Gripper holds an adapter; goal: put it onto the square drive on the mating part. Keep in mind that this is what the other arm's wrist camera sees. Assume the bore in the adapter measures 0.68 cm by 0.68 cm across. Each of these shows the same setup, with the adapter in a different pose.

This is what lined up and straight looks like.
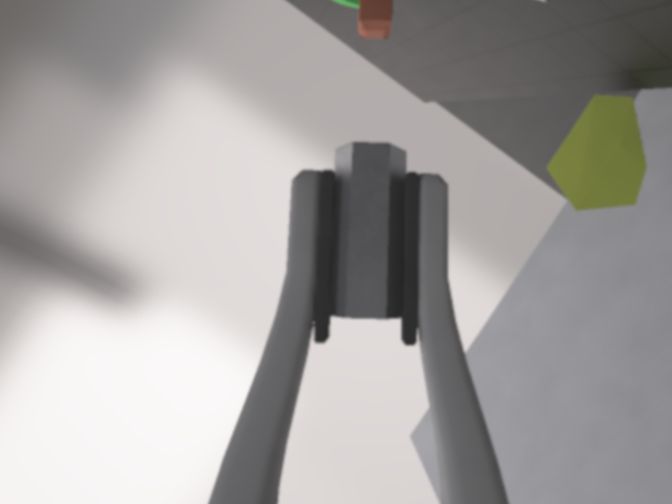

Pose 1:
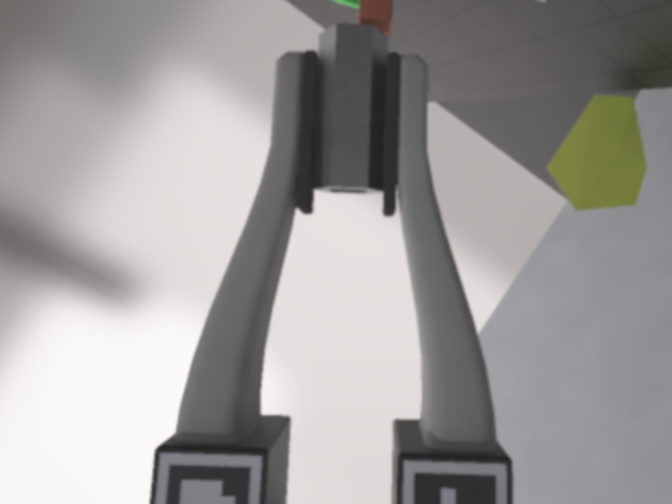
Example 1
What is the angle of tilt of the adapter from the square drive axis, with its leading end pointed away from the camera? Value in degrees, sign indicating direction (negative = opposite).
-3

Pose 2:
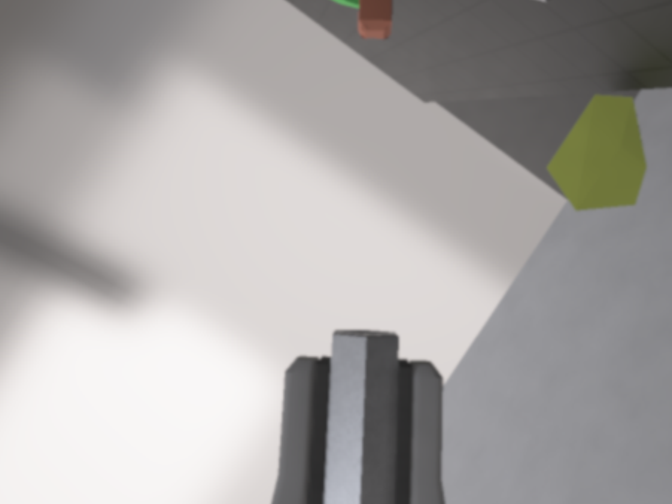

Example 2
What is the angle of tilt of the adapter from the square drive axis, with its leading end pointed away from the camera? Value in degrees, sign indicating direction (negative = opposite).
0

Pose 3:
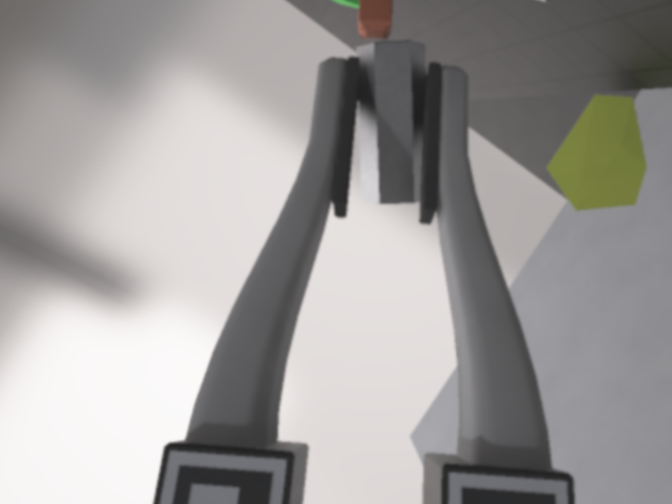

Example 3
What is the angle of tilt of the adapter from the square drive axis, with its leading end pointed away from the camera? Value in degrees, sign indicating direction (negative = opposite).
-17

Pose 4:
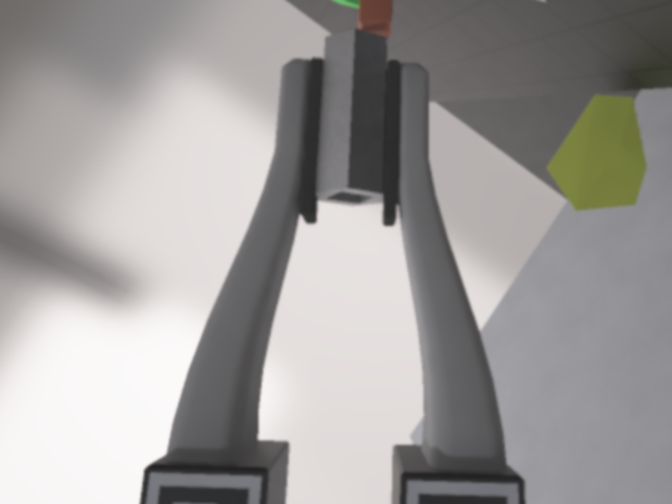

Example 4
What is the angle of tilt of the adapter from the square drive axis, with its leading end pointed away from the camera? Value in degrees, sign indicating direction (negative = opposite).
5

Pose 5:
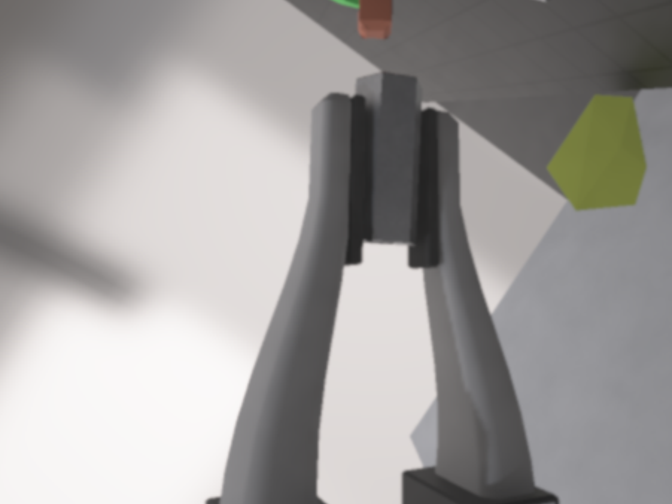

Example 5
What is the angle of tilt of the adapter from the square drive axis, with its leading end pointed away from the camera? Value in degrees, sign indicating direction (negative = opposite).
-1

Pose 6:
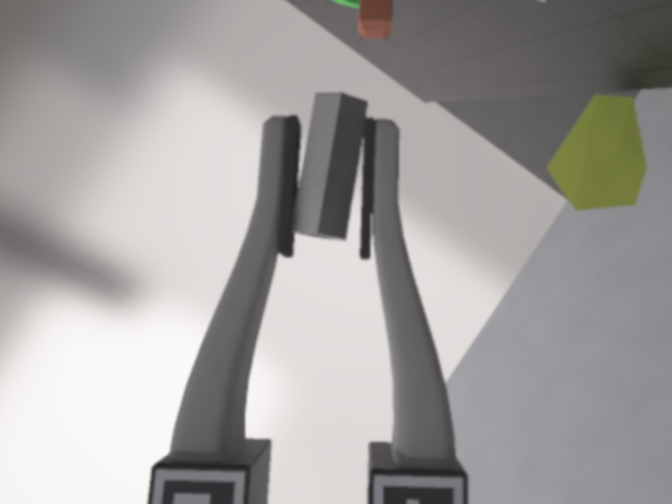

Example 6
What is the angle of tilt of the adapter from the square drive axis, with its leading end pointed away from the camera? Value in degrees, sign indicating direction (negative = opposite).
-1

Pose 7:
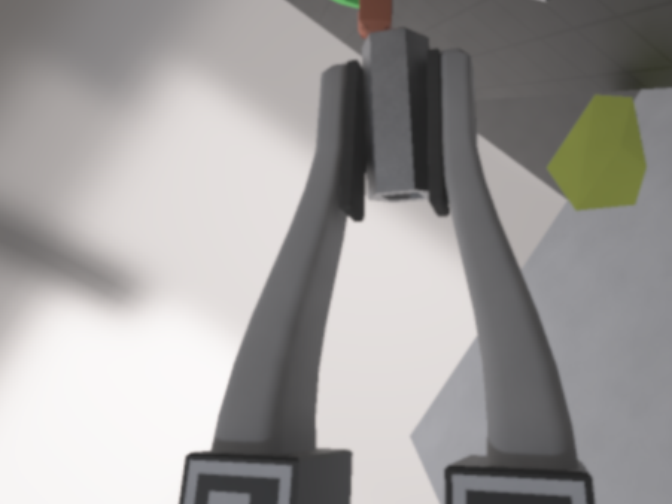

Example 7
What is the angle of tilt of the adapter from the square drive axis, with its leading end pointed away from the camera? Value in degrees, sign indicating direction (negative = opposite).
1
